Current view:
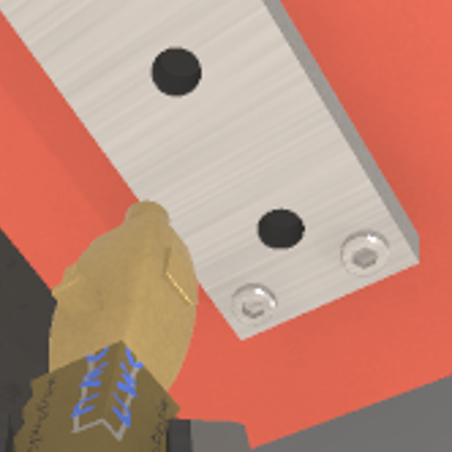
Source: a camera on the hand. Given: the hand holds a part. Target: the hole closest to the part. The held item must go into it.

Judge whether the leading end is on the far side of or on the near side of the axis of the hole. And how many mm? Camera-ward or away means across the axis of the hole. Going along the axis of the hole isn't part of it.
8 mm to the far side

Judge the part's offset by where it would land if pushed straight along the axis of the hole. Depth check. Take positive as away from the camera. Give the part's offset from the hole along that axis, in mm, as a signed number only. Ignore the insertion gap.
+8

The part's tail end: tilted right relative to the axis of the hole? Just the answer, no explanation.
yes

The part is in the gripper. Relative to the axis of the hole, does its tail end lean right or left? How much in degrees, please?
3° right

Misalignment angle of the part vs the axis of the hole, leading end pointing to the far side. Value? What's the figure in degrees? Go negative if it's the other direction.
-4

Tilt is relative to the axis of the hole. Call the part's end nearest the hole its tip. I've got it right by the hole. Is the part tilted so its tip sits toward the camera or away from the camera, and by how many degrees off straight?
Tip toward the camera, 4°

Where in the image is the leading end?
[147, 218]

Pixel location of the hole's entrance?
[176, 72]

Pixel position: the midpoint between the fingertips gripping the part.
[88, 429]

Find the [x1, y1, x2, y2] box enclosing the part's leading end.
[125, 199, 170, 236]

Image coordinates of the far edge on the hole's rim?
[169, 94]

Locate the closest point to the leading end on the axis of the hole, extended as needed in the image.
[147, 154]

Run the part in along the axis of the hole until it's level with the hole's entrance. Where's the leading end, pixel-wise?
[174, 133]
